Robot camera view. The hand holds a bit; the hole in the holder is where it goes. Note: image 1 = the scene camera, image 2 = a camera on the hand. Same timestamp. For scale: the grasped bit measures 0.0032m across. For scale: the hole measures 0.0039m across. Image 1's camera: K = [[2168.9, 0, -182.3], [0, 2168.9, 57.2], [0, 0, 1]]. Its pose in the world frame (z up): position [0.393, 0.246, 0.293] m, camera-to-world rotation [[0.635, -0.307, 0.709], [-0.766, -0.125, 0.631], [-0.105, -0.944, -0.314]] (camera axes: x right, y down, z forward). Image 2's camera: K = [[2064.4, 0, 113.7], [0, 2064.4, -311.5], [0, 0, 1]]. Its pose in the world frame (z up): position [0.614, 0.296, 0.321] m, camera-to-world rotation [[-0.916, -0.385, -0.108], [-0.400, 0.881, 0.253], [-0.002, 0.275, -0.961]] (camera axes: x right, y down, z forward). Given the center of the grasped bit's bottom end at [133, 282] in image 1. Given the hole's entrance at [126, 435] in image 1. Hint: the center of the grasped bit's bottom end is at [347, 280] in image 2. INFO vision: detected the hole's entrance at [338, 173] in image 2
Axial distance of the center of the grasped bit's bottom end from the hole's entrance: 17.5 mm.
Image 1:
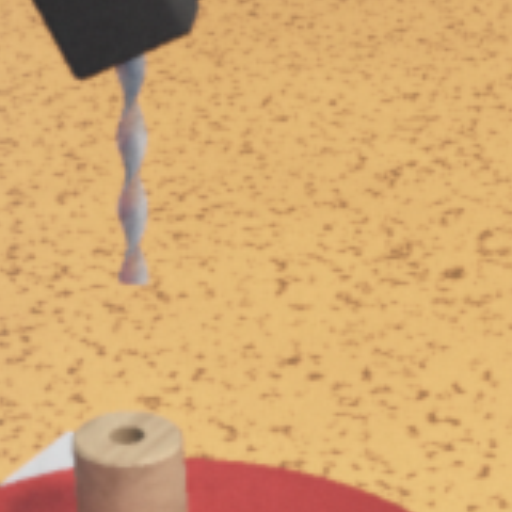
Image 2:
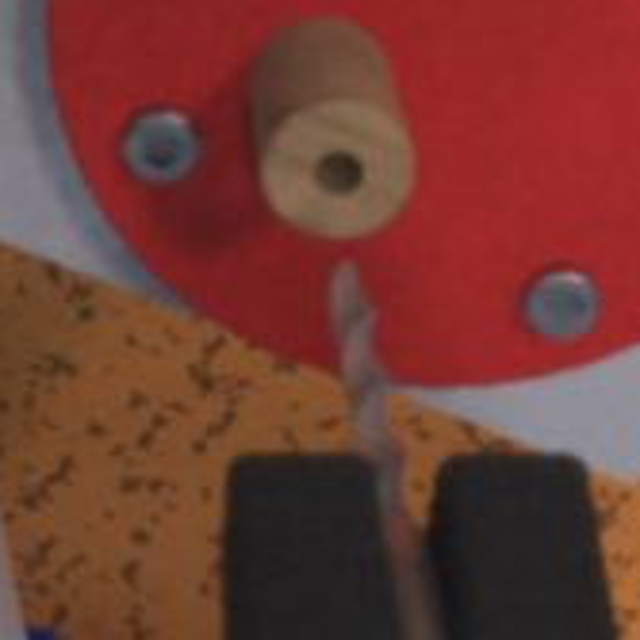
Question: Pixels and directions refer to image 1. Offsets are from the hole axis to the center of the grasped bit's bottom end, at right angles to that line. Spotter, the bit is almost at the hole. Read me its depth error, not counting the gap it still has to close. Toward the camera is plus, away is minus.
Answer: -1.0 mm
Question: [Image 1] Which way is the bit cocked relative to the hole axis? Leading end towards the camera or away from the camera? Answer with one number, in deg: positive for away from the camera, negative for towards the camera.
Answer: 0
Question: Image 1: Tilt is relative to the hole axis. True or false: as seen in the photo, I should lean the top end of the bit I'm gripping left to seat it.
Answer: True
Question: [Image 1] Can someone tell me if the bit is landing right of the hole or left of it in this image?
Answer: It's landing right of it.
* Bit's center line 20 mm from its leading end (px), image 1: [130, 103]
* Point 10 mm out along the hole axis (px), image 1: [121, 351]
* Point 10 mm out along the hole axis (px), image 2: [352, 242]
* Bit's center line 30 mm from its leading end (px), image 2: [401, 561]
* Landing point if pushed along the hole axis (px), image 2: [322, 155]
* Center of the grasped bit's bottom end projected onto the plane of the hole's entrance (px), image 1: [143, 430]
